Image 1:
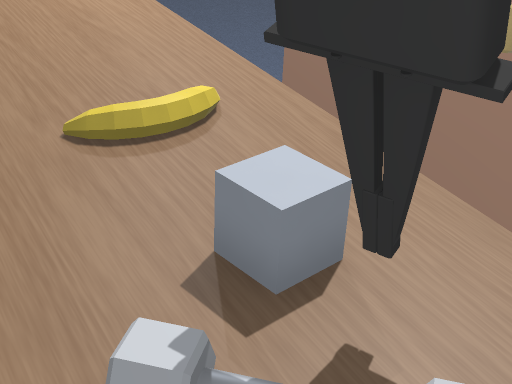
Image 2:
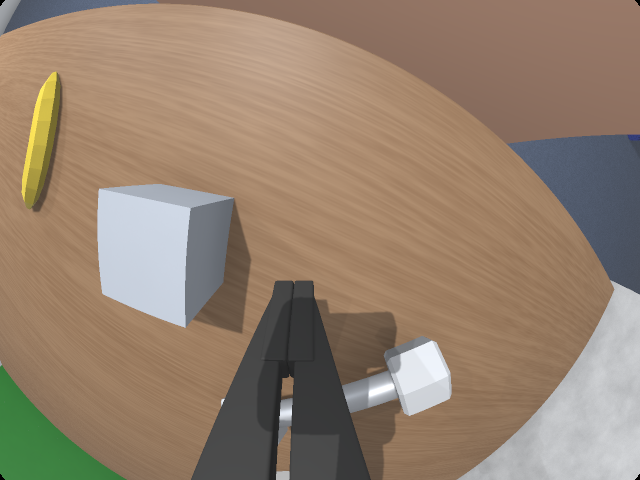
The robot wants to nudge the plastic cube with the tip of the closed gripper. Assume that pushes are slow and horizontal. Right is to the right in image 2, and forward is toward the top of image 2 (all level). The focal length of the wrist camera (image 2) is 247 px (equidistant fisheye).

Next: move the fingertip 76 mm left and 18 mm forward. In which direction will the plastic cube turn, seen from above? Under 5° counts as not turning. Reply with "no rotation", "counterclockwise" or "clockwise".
no rotation

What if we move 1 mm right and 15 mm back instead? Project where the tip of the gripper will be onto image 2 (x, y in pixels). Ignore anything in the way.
[298, 318]

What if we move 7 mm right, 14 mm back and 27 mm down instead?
[311, 293]

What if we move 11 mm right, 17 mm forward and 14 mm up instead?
[317, 266]
